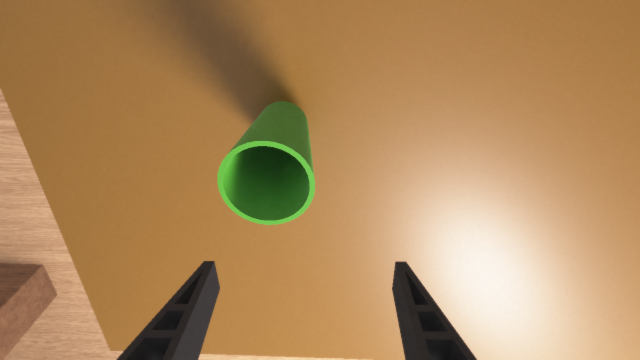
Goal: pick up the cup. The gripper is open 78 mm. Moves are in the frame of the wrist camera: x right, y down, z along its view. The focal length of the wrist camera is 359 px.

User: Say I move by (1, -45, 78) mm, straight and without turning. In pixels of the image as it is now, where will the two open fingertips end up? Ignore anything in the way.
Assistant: (253, 176) and (371, 175)

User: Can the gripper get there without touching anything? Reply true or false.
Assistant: true
